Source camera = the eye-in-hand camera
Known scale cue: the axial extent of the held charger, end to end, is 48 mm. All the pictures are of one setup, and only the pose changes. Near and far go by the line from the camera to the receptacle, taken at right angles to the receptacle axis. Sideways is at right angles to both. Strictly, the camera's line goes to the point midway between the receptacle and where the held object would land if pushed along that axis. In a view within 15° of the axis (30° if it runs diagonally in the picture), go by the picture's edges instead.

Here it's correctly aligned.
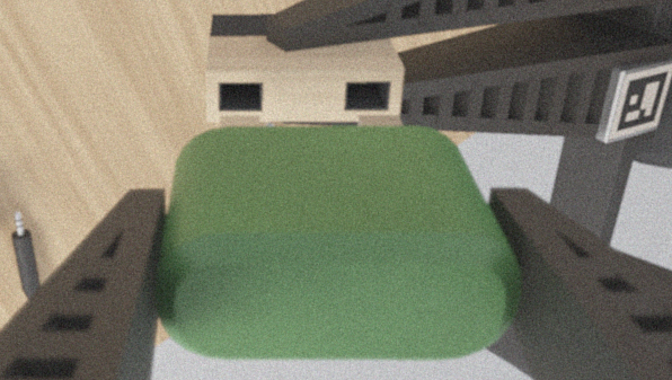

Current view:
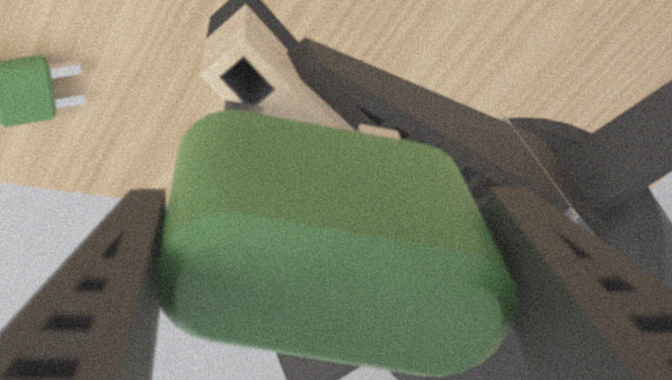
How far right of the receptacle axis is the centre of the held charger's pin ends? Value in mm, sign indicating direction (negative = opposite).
2.8
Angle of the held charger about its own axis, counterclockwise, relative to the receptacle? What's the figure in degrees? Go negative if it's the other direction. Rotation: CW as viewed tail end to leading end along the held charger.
36.9
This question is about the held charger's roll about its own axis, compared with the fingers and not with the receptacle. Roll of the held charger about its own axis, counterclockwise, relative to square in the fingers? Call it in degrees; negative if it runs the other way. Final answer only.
-11.6
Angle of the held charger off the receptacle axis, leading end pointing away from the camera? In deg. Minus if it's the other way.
-0.6
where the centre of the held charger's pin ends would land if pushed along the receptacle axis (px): [307, 118]
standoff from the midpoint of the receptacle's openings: 2.7 mm

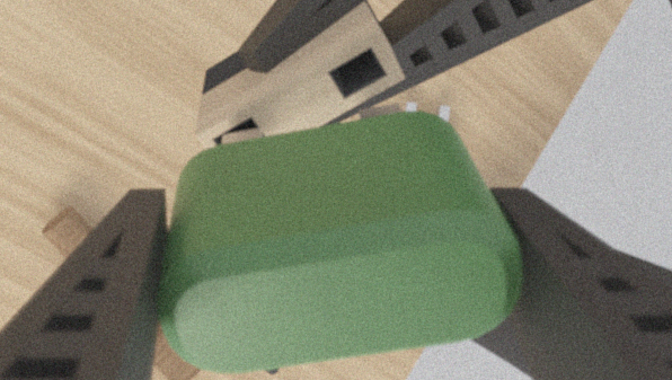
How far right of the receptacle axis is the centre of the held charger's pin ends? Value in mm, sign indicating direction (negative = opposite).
1.7
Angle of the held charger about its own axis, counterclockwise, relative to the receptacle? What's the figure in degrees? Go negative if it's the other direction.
-20.8
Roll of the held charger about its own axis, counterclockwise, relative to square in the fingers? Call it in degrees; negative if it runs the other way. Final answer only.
11.3
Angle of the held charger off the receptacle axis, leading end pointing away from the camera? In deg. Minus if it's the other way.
-0.2
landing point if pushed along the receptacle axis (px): [310, 122]
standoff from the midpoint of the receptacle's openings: 2.6 mm

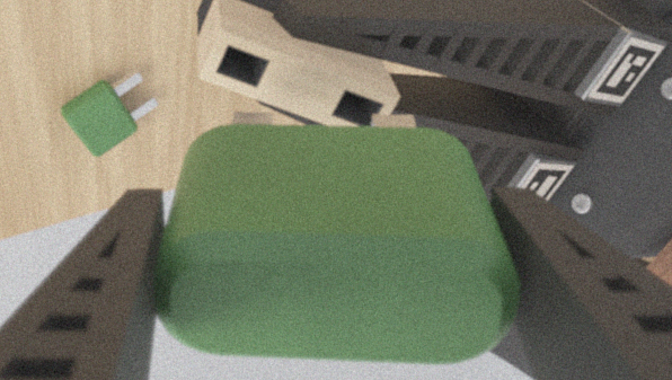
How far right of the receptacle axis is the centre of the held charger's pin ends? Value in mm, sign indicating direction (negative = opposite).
1.7
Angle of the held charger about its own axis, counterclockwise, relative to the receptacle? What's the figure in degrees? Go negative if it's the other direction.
23.7
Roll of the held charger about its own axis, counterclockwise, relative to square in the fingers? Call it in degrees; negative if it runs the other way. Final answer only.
-0.1
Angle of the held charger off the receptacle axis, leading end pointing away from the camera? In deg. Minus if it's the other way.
4.7
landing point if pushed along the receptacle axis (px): [312, 92]
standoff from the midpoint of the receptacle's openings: 11.3 mm

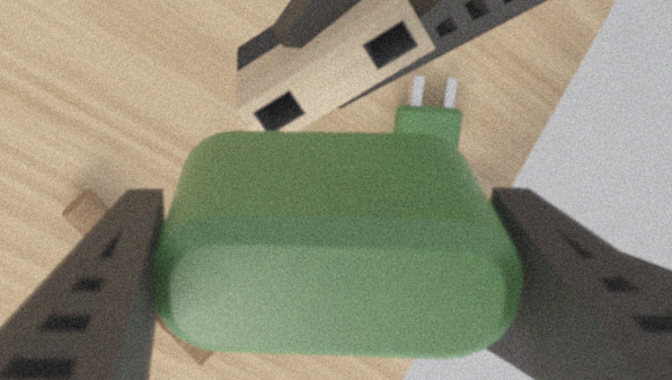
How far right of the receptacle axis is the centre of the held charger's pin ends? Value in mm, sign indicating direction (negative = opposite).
-4.4
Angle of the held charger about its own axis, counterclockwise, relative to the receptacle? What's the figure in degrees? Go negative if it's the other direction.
-33.7
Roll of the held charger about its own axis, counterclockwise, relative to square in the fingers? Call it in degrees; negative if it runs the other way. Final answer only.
-0.1
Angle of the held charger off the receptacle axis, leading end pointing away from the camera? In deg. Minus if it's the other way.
6.0
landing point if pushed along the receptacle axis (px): [313, 112]
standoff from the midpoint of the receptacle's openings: 11.9 mm

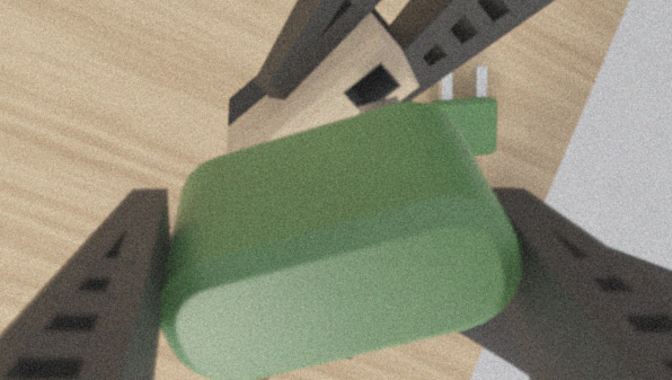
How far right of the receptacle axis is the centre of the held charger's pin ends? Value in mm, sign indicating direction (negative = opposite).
-1.0
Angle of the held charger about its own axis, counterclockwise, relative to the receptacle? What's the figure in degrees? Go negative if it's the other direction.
-23.5
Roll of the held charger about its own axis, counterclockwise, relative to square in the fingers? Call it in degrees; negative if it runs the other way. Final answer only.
18.5
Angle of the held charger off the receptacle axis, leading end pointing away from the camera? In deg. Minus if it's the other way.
2.1
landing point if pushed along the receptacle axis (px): [311, 120]
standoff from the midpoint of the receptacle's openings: 4.3 mm

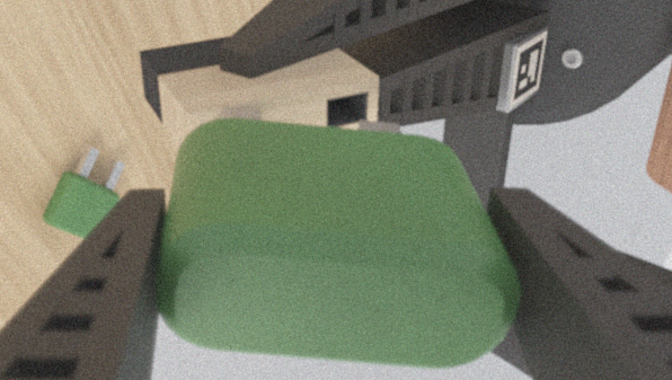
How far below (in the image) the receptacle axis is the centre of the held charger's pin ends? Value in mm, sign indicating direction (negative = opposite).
-2.0
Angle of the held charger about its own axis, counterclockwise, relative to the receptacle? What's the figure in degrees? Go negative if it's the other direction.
-8.3
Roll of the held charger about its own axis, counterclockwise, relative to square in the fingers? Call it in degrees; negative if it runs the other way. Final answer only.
-6.2
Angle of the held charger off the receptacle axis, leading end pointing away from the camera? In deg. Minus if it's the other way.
13.7
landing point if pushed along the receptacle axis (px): [296, 113]
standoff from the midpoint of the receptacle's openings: 4.9 mm

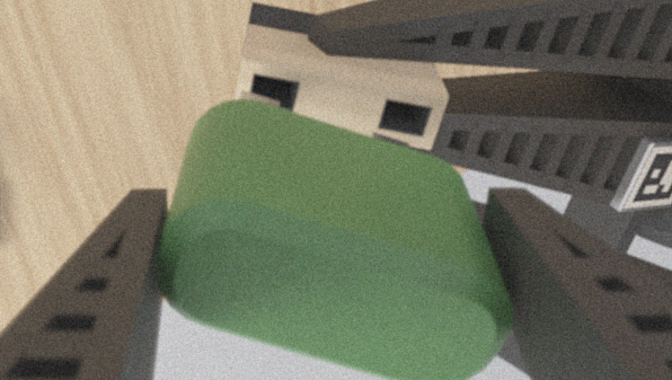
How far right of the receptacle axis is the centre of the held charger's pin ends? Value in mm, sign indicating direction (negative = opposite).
-3.1
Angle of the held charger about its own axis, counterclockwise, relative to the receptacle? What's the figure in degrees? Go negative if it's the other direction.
-7.3
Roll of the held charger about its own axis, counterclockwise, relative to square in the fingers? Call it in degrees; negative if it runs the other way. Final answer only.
-18.0
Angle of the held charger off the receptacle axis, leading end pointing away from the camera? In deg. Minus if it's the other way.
0.0
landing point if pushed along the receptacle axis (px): [320, 115]
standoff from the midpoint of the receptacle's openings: 4.3 mm
